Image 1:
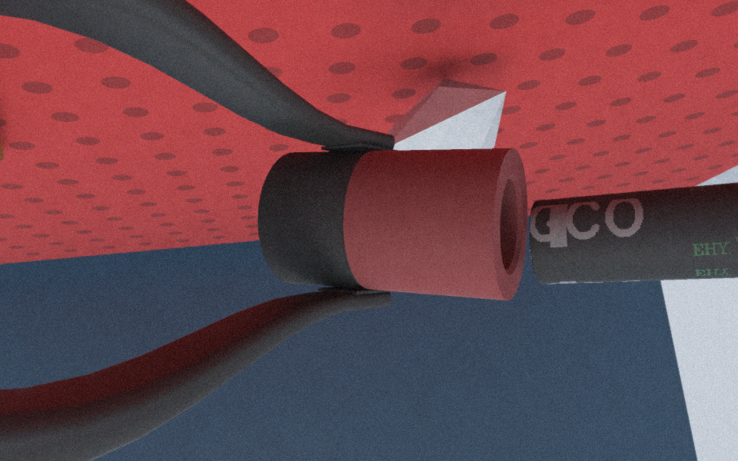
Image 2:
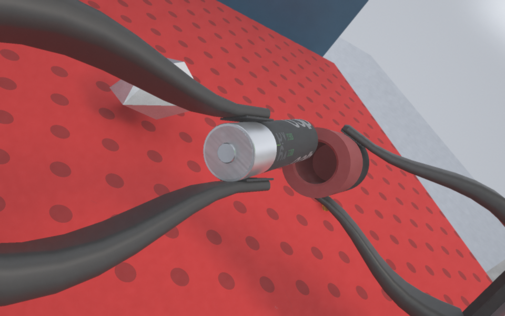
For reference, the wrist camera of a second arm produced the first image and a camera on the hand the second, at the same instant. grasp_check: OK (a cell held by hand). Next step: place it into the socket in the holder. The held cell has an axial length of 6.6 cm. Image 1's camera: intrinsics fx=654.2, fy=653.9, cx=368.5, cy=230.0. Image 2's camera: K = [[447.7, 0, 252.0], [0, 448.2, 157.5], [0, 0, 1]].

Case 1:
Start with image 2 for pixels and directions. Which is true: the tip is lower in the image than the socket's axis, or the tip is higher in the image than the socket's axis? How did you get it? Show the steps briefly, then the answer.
Tip at [298, 139], socket at [314, 162]
Gap along the axis ≈ 3.3 mm
Pushed straight in, it lands at [300, 140]
Its miss has a component of 21.3 px toward the top of the picture
Scale that way ≈ 2.27 px/mm
Offset = 21.3 / 2.27 = 9.4 mm
Answer: higher

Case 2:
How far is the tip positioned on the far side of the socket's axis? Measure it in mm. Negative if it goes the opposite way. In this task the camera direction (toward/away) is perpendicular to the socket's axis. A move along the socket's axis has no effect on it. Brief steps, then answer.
Image 2: tip at [298, 139], socket at [314, 162]
Image 1: tip at [538, 242], socket at [512, 224]
Let g be the gap along the axis, d the offset away from image 2's camera, and s the offset downward in image 2
s ≈ -9.4 mm
In image 2 it looks 7.2 mm out along the axis: 0.26 g + 0.96 d + 0.09 s = 7.2
In image 1 it looks 5.7 mm out along the axis: 0.98 g + 0.18 d - 0.12 s = 5.7
Solving: g = 3.3 mm, d = 7.5 mm
Answer: 7.5

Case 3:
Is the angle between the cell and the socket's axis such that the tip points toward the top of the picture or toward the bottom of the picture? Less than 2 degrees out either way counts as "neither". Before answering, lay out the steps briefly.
Tip at [298, 139]
50 mm back along its center line: [249, 148]
If it were straight, that would be at [253, 133]
The difference has a component of 16.0 px toward the bottom of the picture
At about 2.98 px/mm, that's 16.0 / 2.98 = 5.4 mm
Its back end leans asin(5.4 / 50) = 6° that way, so its tip points toward the top of the picture
Answer: up

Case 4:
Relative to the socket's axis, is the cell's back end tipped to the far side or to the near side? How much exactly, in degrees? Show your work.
If it were straight, the cell would be seen about 18° from end-on
It's seen about 20° from end-on
Its back end leans 20 - 18 = 2° to the far side, so its tip points to the near side
Answer: far side, 2 degrees
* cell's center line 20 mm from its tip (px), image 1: [636, 236]
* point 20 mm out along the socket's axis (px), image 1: [616, 227]
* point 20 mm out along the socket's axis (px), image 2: [301, 162]
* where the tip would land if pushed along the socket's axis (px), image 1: [523, 241]

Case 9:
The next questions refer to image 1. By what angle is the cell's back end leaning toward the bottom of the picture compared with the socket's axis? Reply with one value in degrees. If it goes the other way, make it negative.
-6

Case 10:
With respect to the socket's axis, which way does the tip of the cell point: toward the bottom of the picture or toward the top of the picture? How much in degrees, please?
down, 6 degrees
